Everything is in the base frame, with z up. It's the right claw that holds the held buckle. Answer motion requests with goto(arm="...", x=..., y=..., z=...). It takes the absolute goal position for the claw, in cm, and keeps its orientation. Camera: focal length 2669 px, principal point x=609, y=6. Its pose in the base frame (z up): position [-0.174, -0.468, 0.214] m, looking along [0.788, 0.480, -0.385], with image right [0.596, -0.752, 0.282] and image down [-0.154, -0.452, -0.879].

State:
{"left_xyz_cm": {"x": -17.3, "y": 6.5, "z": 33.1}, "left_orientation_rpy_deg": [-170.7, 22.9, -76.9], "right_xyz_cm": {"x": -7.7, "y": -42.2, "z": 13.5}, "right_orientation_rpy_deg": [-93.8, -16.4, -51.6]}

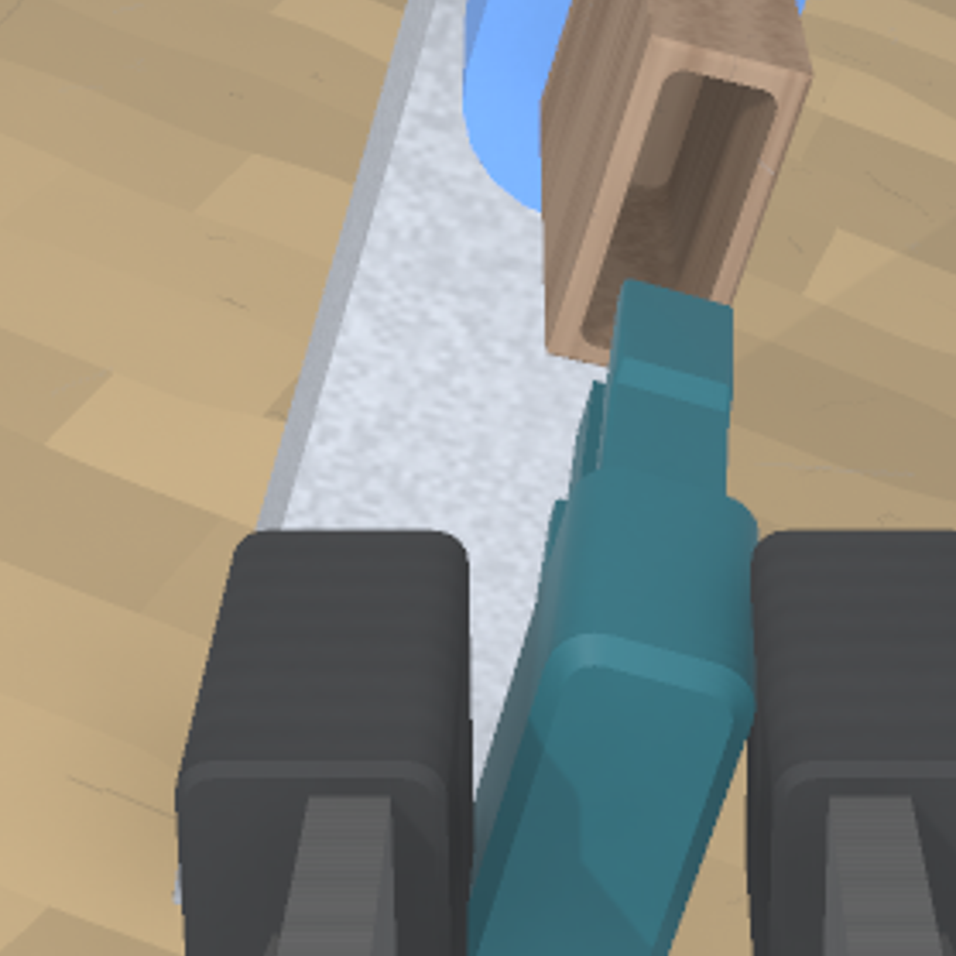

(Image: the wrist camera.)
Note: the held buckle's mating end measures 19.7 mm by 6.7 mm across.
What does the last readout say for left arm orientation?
[-170.7, 22.9, -76.9]
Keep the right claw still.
goto(arm="right", x=-7.7, y=-42.2, z=13.5)
